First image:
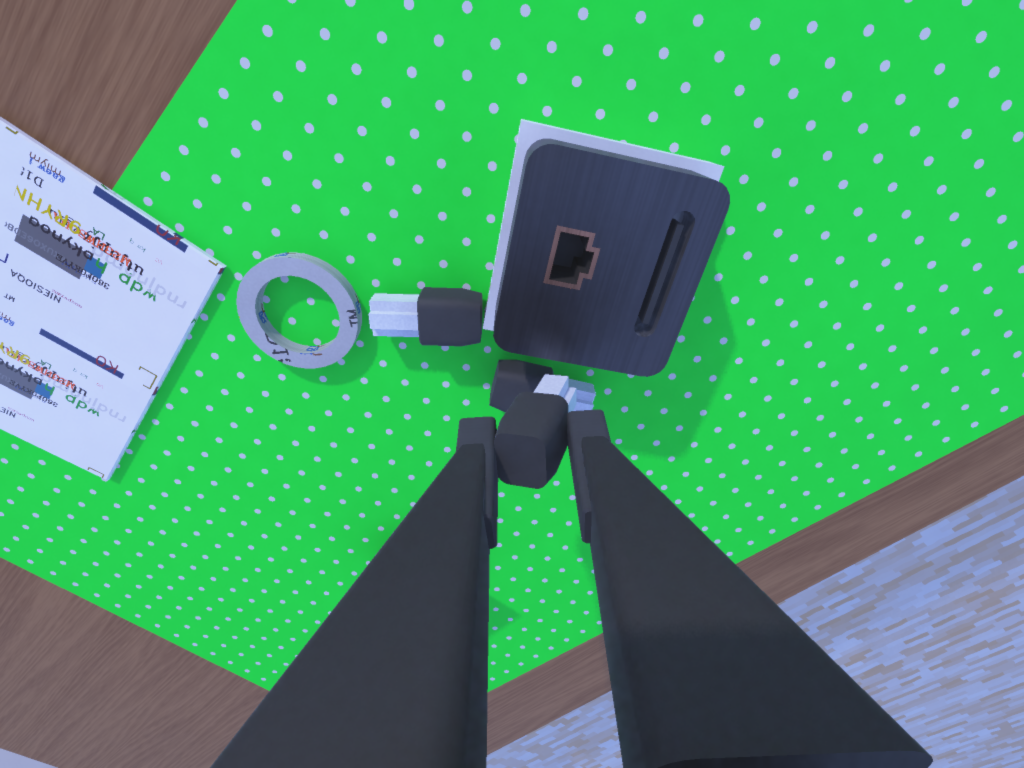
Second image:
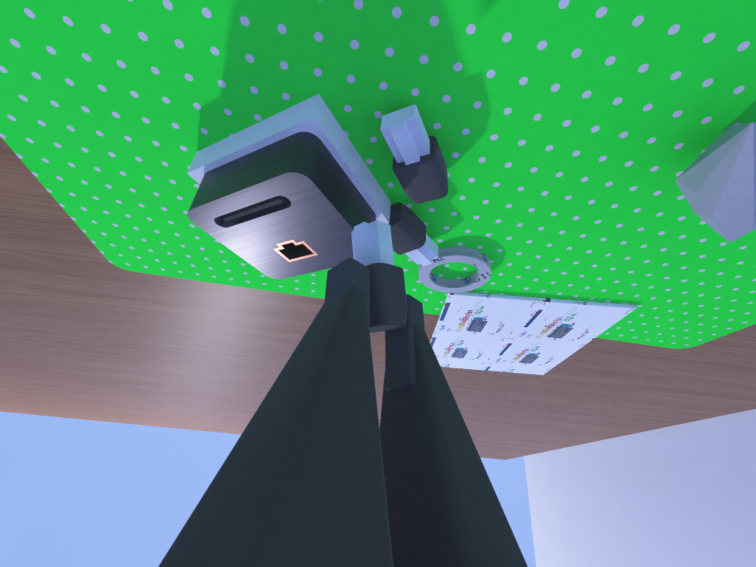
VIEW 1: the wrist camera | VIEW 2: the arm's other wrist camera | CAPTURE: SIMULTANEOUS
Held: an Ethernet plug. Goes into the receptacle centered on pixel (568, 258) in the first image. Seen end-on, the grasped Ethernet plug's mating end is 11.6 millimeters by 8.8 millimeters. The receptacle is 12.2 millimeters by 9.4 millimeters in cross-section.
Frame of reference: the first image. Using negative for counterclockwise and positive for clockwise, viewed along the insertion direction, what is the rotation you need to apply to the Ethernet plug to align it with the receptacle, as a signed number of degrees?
+16°
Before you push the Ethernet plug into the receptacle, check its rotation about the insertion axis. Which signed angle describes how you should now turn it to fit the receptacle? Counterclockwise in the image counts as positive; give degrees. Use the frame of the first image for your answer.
-16°
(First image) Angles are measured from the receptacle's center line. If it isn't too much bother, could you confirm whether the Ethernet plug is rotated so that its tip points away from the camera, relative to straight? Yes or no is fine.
Yes
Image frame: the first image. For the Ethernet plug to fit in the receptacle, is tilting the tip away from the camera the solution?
No
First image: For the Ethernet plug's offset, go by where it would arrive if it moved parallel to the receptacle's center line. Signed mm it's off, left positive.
10 mm
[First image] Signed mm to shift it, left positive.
-10 mm
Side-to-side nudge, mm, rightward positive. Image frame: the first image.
10 mm
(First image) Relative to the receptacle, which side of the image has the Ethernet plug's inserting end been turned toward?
Right
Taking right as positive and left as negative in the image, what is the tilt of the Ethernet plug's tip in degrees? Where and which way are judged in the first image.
17°
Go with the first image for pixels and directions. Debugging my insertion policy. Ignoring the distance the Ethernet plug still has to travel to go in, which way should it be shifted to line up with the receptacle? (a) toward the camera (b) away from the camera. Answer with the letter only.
a
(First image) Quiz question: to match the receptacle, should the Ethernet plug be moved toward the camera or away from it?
Toward it
